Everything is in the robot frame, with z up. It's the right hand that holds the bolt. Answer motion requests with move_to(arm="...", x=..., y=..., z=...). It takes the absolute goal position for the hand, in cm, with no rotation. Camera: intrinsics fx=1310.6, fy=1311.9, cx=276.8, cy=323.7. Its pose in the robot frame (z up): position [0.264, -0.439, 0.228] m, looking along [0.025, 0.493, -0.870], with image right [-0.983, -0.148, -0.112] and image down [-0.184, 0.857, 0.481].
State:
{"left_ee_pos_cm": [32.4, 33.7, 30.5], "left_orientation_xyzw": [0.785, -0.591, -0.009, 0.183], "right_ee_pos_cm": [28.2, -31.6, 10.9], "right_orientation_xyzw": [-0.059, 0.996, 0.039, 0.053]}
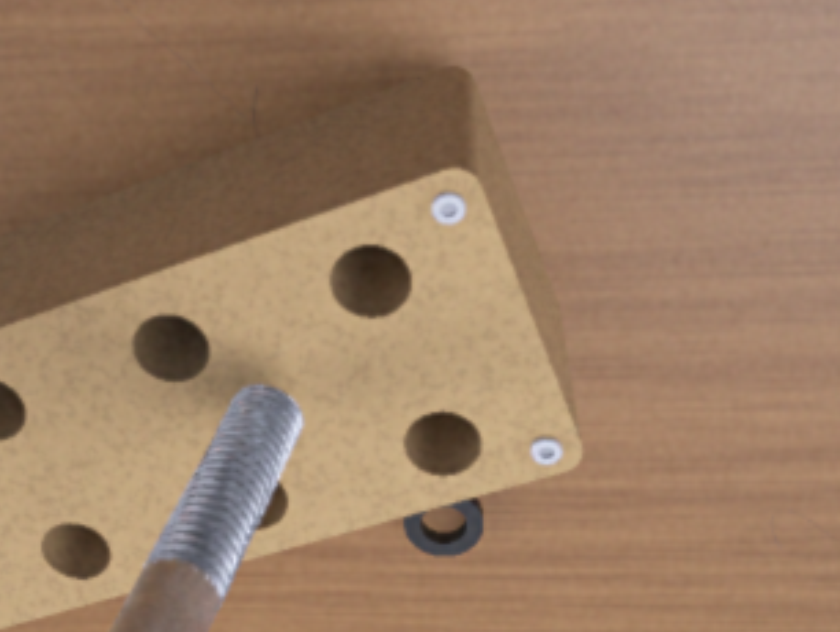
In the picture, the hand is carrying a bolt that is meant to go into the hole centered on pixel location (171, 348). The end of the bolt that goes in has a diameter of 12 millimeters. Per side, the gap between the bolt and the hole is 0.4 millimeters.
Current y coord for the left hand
33.7 cm

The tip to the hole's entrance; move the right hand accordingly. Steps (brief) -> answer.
Now at [28.2, -31.6, 10.9]
Move by [1.7, -0.4, -0.7]
x: 28.2 + 1.7 = 29.9
y: -31.6 - 0.4 = -32.0
z: 10.9 - 0.7 = 10.2
=> move_to(arm="right", x=29.9, y=-32.0, z=10.2)

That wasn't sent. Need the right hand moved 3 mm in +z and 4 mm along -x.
move_to(arm="right", x=27.8, y=-31.6, z=11.2)
